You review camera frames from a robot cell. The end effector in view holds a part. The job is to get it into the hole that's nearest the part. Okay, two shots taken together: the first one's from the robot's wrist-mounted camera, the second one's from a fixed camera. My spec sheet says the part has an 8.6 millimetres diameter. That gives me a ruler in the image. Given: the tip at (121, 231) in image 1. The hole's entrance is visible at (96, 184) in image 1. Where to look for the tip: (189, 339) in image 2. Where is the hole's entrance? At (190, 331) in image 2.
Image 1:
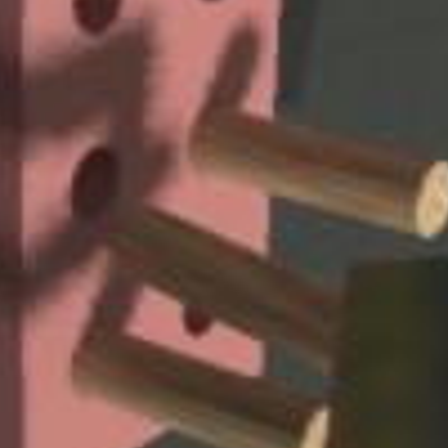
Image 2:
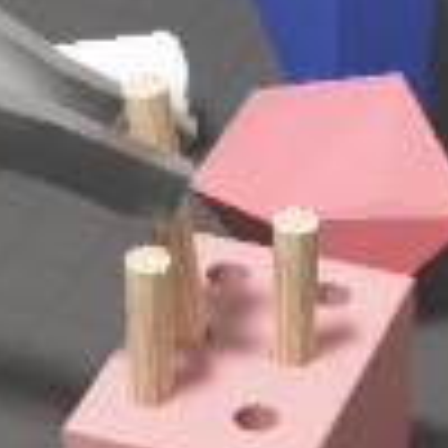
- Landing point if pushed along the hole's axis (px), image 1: (105, 226)
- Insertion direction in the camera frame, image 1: [-0.89, -0.18, 0.42]

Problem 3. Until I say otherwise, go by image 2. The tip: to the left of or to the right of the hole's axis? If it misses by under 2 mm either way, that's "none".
none

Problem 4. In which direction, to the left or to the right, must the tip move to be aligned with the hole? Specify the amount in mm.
0.3 mm right
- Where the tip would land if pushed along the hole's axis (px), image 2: (189, 348)
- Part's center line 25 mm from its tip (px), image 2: (171, 236)
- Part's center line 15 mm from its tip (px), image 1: (219, 278)
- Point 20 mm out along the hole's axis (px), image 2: (189, 248)

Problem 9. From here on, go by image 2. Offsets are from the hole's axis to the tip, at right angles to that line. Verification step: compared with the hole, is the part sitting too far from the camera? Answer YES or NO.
NO

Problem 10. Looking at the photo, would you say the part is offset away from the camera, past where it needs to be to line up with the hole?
No
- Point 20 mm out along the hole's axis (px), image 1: (243, 229)

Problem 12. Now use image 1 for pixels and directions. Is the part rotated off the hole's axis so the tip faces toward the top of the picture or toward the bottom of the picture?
Up

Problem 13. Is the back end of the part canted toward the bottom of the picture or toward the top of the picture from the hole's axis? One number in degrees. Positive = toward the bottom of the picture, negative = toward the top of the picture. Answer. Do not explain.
6
